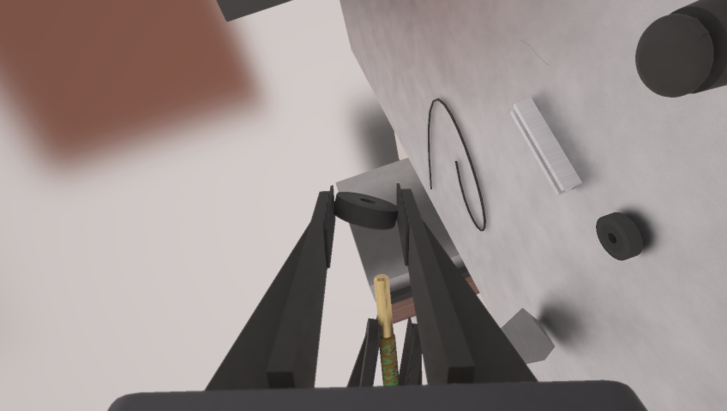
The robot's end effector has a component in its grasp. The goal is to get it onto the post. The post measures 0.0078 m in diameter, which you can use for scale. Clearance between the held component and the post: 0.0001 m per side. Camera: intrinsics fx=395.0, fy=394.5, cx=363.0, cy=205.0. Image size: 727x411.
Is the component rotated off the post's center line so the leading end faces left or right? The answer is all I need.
left

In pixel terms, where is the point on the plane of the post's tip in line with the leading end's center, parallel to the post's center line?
(369, 277)

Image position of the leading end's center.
(363, 219)

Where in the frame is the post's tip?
(381, 276)

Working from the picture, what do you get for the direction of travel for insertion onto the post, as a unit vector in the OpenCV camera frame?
[0.10, 0.97, 0.21]

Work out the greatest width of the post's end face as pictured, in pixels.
11 px

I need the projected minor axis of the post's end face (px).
4 px

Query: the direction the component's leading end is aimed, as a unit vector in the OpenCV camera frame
[-0.24, 0.95, 0.20]

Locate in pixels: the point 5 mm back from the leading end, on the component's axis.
(365, 209)

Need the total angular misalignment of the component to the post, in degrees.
19°
